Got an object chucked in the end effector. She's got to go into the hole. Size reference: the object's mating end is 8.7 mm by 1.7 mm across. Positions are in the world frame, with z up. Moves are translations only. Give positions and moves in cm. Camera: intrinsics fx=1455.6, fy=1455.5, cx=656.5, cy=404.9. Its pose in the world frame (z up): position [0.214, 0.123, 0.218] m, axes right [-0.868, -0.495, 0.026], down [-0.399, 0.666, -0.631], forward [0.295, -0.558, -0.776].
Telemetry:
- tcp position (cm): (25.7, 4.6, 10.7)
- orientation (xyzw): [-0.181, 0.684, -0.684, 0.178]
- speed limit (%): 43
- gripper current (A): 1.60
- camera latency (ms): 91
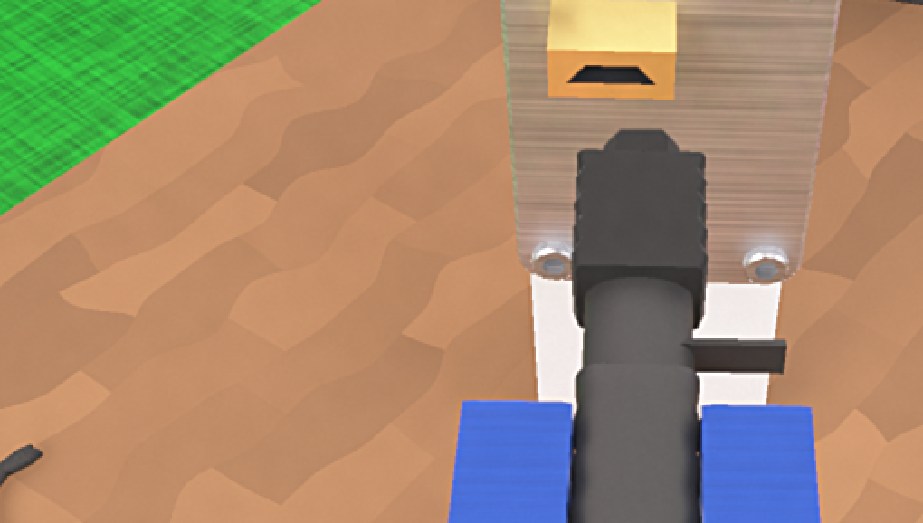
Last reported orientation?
[-0.181, 0.684, -0.684, 0.178]
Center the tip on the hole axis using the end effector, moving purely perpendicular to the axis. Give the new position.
(26.0, 4.8, 10.7)
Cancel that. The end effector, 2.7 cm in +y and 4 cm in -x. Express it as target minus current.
(-4.0, 2.7, 0.0)
